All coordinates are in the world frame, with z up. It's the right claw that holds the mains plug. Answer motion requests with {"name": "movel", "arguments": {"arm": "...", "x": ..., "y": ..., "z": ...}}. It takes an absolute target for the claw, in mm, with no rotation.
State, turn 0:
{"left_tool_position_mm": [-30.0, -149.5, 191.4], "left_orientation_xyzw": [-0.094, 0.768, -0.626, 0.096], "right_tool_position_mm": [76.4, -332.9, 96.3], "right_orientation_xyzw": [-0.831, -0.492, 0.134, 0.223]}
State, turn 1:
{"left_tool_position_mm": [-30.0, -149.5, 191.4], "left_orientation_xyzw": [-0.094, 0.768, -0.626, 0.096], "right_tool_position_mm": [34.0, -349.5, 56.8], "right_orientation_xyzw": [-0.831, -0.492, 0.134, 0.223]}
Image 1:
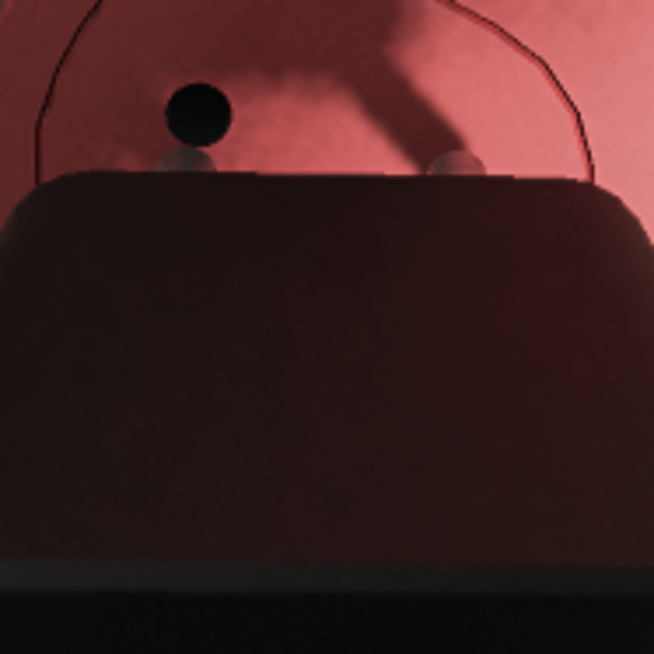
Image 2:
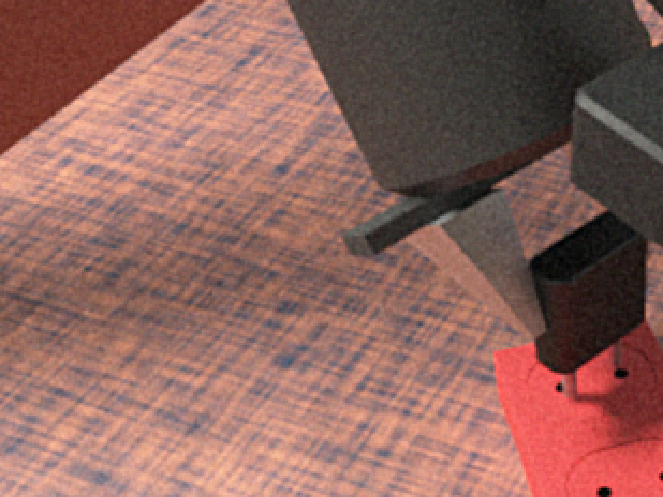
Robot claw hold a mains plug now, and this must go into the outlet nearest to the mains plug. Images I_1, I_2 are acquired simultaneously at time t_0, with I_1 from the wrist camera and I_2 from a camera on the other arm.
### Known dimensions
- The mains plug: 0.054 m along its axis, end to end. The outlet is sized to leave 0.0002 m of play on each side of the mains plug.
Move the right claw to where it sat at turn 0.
{"name": "movel", "arguments": {"arm": "right", "x": 76.4, "y": -332.9, "z": 96.3}}
